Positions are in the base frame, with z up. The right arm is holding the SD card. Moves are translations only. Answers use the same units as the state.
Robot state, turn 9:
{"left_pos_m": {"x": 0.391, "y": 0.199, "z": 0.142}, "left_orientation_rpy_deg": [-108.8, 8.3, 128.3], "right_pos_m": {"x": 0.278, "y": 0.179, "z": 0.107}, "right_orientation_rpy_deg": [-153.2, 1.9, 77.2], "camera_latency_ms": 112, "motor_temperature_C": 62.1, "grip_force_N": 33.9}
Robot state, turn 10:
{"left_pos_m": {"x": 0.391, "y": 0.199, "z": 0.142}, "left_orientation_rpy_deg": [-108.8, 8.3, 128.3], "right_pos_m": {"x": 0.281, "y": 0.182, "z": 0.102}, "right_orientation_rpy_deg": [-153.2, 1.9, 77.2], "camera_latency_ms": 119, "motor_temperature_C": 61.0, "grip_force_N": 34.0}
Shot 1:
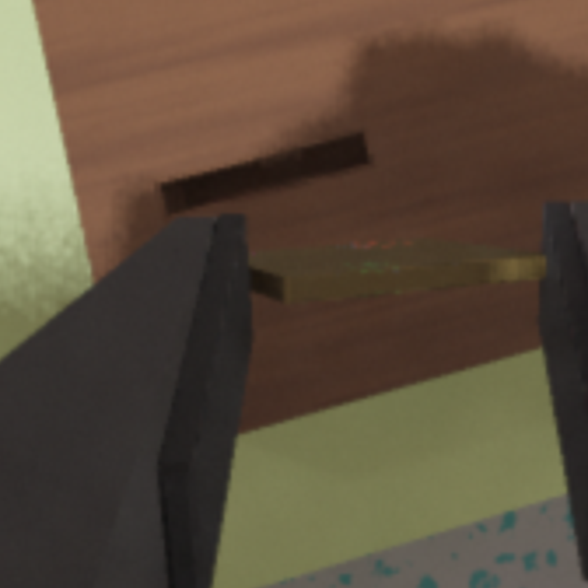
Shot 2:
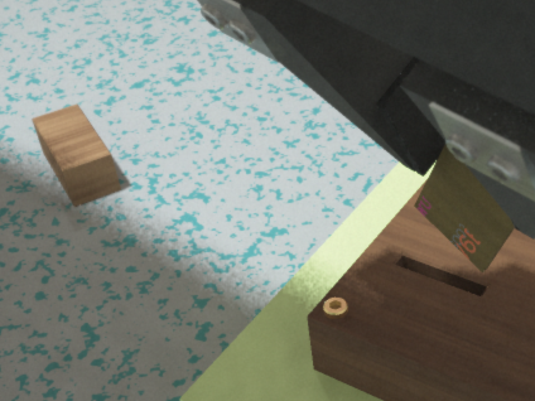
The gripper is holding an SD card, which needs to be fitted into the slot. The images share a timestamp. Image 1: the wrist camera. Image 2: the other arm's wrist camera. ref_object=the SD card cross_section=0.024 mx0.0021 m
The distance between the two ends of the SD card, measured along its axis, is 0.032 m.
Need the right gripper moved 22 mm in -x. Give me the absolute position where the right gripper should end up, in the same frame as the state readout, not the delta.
{"x": 0.259, "y": 0.182, "z": 0.102}
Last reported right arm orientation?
[-153.2, 1.9, 77.2]
